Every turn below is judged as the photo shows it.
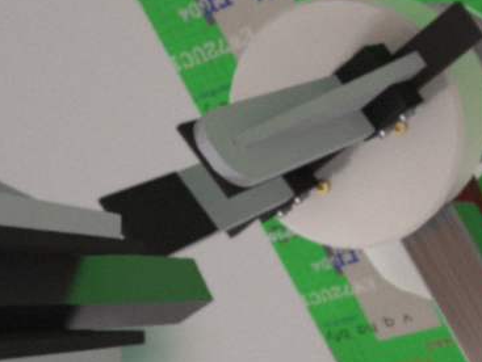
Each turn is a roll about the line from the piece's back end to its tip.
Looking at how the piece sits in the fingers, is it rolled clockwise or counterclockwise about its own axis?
Counterclockwise
